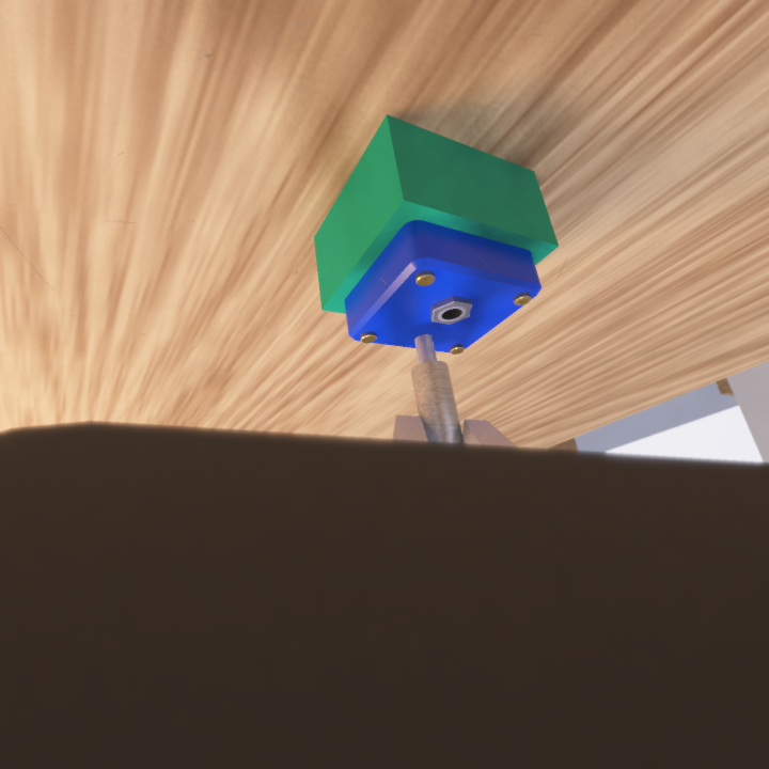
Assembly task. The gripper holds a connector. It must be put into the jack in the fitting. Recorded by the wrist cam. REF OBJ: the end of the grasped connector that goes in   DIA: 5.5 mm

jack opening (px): (451, 314)
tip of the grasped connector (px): (423, 336)
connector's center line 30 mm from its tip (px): (440, 429)
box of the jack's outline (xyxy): [441, 308, 462, 319]
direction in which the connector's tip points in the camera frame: [-0.14, -0.91, 0.38]
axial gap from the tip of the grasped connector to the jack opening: 1.1 mm
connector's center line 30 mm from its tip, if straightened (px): (440, 429)
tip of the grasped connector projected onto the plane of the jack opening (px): (422, 333)
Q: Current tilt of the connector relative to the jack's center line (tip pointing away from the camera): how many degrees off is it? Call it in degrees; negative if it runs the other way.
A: 0
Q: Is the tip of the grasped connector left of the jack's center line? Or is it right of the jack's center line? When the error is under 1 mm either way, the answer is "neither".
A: left
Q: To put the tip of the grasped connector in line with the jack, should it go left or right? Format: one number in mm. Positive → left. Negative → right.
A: -9.6
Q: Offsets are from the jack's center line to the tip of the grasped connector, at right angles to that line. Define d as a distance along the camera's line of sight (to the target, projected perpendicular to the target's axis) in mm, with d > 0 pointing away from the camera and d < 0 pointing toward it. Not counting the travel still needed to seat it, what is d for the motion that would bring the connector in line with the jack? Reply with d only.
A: -7.9
